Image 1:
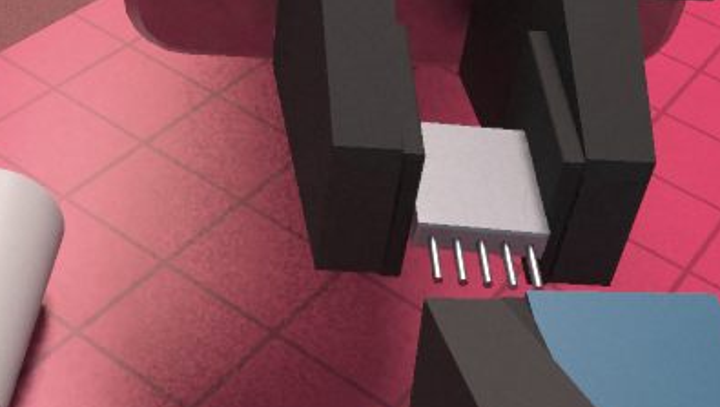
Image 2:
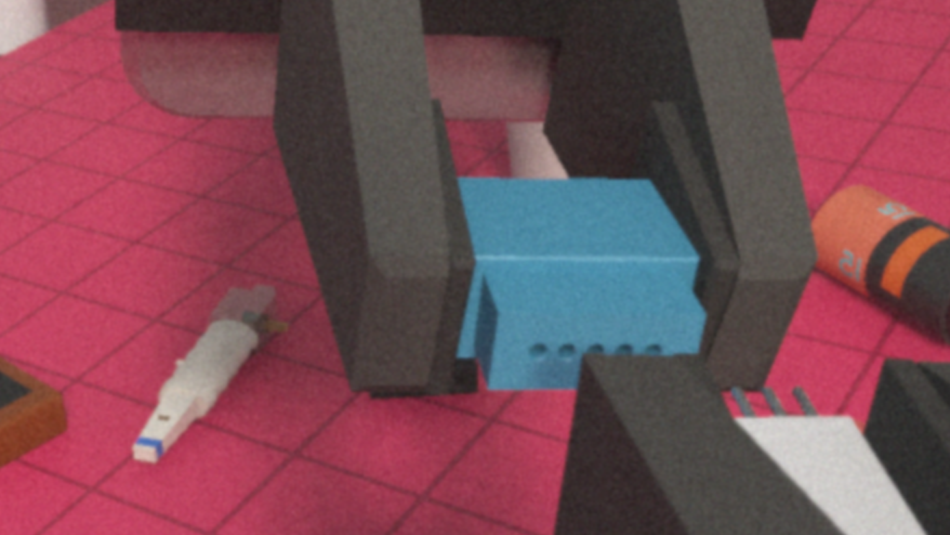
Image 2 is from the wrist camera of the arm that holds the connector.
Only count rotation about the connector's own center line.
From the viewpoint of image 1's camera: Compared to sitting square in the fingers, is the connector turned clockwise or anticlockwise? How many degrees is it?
3 degrees clockwise

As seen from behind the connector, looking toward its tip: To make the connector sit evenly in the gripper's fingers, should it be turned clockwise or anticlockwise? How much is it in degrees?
3 degrees clockwise
